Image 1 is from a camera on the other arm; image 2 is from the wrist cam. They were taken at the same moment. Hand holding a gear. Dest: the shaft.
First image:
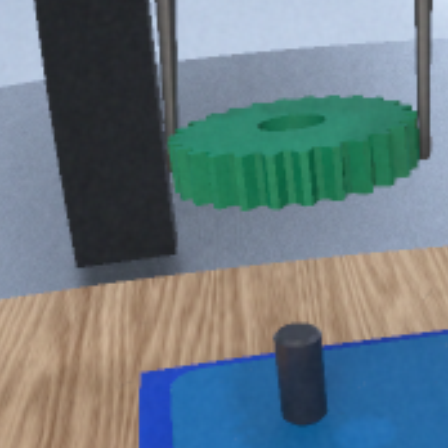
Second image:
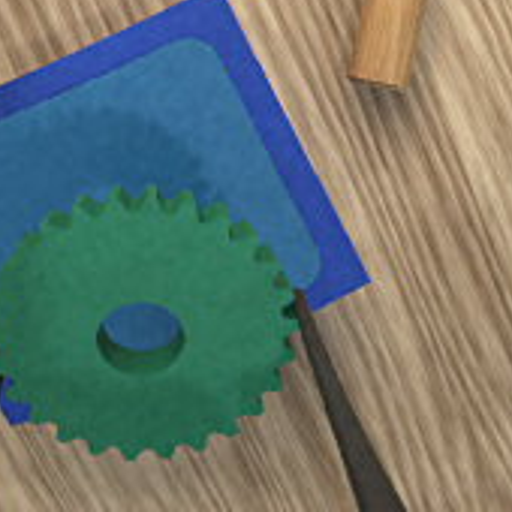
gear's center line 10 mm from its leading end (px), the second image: (140,335)
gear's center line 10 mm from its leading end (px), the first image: (292,130)
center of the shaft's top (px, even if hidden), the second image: (164,256)
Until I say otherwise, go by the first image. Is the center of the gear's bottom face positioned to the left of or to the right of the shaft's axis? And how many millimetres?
right, 3 mm
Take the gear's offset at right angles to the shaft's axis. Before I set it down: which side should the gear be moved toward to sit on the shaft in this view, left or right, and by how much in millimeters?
Left, 3 millimeters
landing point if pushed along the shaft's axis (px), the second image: (151,257)
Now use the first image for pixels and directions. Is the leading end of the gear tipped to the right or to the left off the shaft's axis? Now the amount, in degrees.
right, 2°
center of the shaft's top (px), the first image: (296,331)
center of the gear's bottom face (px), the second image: (141,316)
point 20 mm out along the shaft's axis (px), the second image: (162,279)
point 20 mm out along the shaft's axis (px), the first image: (290,261)
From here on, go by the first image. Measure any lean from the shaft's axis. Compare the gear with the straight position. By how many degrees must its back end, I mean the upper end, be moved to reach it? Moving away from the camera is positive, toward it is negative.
-2°
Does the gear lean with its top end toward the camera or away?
away
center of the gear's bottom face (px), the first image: (296,170)
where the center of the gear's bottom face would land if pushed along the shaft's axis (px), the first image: (309,331)
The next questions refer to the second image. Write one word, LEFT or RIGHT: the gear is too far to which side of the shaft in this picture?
LEFT
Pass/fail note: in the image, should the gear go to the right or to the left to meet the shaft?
To the right
